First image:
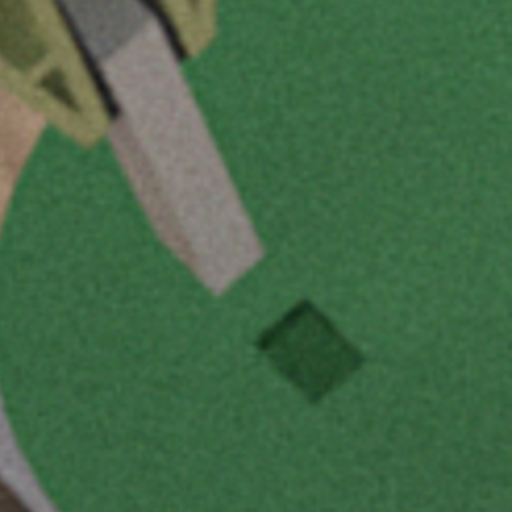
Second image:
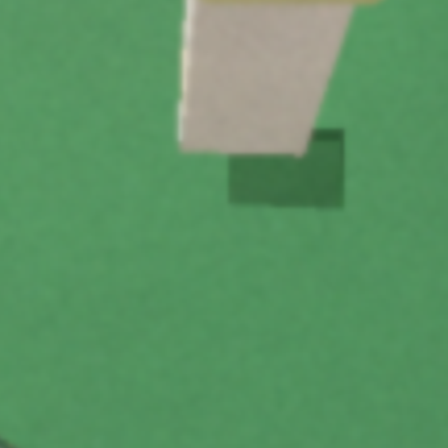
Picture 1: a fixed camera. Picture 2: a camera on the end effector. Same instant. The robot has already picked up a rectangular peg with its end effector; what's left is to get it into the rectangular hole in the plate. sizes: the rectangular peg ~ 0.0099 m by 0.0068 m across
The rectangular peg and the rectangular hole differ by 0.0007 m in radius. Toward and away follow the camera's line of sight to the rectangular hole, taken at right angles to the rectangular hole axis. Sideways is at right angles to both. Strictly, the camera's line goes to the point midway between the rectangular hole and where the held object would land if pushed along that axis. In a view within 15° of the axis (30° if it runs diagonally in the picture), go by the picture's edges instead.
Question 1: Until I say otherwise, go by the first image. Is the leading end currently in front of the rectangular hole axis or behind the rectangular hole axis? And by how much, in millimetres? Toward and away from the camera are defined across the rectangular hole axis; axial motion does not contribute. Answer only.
behind, 4.6 mm

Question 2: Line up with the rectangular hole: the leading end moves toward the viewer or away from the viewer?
toward

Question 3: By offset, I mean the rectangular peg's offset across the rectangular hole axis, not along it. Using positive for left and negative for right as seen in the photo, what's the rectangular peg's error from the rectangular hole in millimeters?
+4.8 mm

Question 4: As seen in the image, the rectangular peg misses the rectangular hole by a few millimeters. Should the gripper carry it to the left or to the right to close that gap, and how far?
To the right, 4.8 mm

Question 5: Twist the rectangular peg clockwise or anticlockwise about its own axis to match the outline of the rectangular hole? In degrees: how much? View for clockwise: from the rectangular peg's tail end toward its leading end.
clockwise, 1 deg
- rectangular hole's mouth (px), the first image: (309, 351)
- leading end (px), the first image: (211, 245)
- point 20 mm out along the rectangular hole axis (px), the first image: (276, 279)
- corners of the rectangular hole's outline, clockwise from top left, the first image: (251, 341), (305, 295), (367, 360), (313, 407)
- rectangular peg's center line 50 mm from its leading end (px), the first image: (107, 32)
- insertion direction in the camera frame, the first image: [0.21, 0.37, 0.90]
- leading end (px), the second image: (242, 112)
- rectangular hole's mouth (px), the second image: (286, 166)
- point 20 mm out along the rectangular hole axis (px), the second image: (307, 98)
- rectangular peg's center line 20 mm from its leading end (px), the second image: (260, 18)
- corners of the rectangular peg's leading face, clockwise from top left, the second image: (181, 71), (303, 75), (303, 154), (180, 151)
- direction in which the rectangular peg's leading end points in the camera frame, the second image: [-0.09, 0.23, 0.97]
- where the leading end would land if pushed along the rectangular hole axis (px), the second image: (226, 196)
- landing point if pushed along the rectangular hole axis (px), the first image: (255, 336)

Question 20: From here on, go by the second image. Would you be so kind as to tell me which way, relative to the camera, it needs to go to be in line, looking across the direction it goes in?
Away from the camera

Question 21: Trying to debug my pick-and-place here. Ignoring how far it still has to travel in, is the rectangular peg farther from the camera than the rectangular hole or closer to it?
Closer
